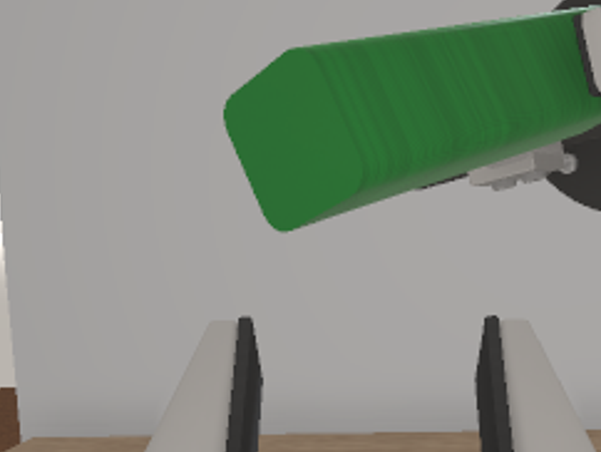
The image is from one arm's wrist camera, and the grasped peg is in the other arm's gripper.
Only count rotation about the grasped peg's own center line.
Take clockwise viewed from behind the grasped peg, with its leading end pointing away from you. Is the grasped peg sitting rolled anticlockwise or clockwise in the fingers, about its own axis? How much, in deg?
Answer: Clockwise, 10 degrees
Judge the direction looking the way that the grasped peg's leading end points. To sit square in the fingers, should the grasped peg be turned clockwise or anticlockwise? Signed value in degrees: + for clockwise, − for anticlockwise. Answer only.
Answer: -10
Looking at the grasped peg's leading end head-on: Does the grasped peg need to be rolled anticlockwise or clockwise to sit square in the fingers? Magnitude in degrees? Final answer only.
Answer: Clockwise, 10 degrees
